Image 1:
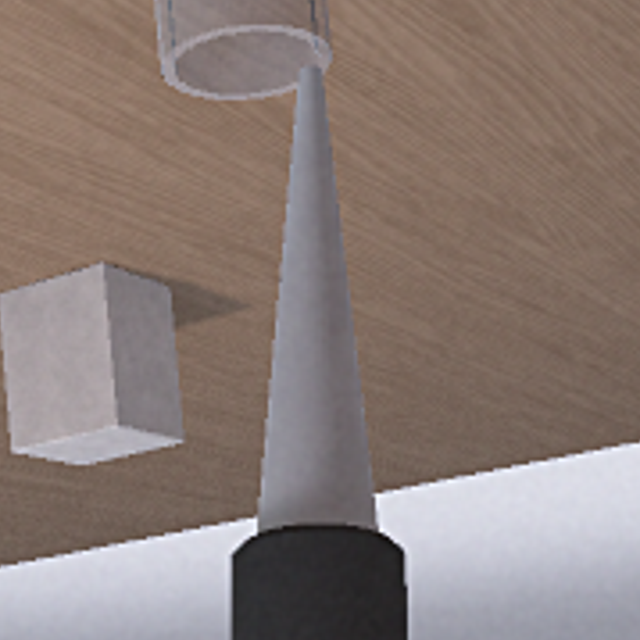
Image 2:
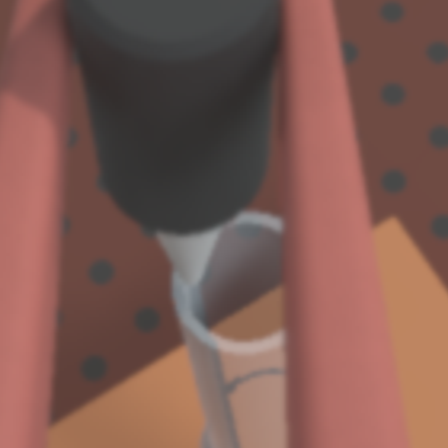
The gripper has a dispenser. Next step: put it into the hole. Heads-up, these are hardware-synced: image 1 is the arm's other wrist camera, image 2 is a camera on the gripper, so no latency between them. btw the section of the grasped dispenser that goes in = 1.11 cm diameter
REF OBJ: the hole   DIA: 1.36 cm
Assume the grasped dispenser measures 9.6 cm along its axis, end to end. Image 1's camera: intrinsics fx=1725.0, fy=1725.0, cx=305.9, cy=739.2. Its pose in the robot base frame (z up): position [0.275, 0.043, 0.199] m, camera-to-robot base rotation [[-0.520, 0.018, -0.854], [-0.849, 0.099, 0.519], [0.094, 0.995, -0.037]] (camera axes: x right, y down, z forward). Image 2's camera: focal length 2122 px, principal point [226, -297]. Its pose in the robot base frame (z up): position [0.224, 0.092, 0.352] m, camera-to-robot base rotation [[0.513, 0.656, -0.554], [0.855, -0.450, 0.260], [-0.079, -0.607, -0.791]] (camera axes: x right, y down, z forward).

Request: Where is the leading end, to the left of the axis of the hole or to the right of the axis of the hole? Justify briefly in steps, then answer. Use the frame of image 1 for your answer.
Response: Leading end at [310, 72], hole at [246, 64]
Gap along the axis ≈ 1.2 mm
Pushed straight in, it lands at [309, 59]
Its miss has a component of 62.8 px to the right
Scale that way ≈ 10.66 px/mm
Offset = 62.8 / 10.66 = 5.9 mm
=> right
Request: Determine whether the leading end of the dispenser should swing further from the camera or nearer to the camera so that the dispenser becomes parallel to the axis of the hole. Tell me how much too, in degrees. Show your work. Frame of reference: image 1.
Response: If it were straight, the dispenser would be seen about 67° from end-on
It's seen about 58° from end-on
Its tail end leans 67 - 58 = 9° nearer to the camera, so its leading end points further from the camera
=> 9° nearer
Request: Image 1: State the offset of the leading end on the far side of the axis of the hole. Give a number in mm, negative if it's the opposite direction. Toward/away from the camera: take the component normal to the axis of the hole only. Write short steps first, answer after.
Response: Image 1: leading end at [310, 72], hole at [246, 64]
Image 2: leading end at [191, 275], hole at [245, 281]
Let g be the gap along the axis, d the offset away from image 1's camera, and s the offset to the right in image 1
s ≈ 5.9 mm
In image 1 it looks 1.2 mm out along the axis: 0.92 g + 0.4 d - 0.01 s = 1.2
In image 2 it looks 1.7 mm out along the axis: 0.38 g + 0.91 d + 0.14 s = 1.7
Solving: g = 1.2 mm, d = 0.5 mm
=> 0.5
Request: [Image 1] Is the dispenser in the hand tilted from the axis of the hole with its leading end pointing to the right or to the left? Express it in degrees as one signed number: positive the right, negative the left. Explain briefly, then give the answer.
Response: Leading end at [310, 72]
50 mm back along its center line: [318, 585]
If it were straight, that would be at [361, 600]
The difference has a component of 41.6 px to the left
At about 11.05 px/mm, that's 41.6 / 11.05 = 3.8 mm
Its tail end leans asin(3.8 / 50) = 4° that way, so its leading end points to the right
=> 4
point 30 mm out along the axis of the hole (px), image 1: [276, 380]
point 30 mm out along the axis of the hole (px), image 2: [223, 162]
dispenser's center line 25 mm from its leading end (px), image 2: [187, 215]
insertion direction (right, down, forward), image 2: [0.08, 0.61, 0.79]
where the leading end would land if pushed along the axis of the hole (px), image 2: [192, 279]
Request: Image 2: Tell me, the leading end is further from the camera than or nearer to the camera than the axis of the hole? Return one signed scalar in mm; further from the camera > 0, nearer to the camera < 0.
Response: 1.5
